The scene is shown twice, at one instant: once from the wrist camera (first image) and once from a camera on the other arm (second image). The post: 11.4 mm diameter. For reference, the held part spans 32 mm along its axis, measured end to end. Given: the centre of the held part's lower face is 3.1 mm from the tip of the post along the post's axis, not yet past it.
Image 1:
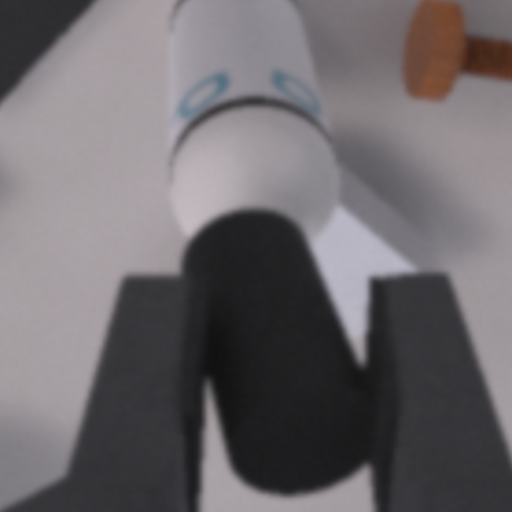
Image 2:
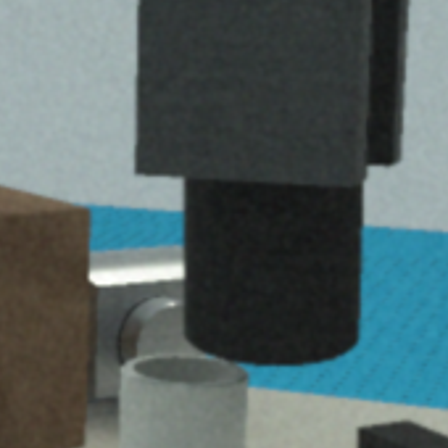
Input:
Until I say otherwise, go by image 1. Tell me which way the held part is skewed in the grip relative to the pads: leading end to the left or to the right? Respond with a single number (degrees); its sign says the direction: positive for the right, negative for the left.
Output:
-11
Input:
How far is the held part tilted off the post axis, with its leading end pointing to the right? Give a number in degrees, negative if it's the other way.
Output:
-7
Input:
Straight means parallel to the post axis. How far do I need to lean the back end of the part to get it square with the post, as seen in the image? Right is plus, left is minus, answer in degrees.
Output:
-7°
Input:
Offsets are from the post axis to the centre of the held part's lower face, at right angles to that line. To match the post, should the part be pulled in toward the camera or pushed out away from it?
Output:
Pushed out
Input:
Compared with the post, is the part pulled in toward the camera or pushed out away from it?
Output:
Pulled in
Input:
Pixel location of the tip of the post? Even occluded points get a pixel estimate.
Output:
(268, 290)
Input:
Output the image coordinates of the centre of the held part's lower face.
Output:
(245, 260)
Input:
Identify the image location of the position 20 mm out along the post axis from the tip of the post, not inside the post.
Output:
(282, 396)
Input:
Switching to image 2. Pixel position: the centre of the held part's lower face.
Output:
(270, 336)
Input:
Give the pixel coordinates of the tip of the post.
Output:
(184, 369)
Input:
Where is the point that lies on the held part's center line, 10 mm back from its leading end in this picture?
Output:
(272, 230)
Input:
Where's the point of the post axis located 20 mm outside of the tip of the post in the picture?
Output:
(191, 149)
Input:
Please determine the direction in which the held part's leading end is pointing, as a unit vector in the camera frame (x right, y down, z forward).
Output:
[0.03, 0.97, 0.26]
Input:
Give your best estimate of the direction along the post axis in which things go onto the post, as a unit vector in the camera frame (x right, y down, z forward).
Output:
[-0.01, 0.99, 0.14]
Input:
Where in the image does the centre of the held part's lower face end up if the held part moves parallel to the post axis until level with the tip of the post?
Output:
(269, 369)
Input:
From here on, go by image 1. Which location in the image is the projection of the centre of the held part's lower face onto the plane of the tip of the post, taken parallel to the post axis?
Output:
(244, 245)
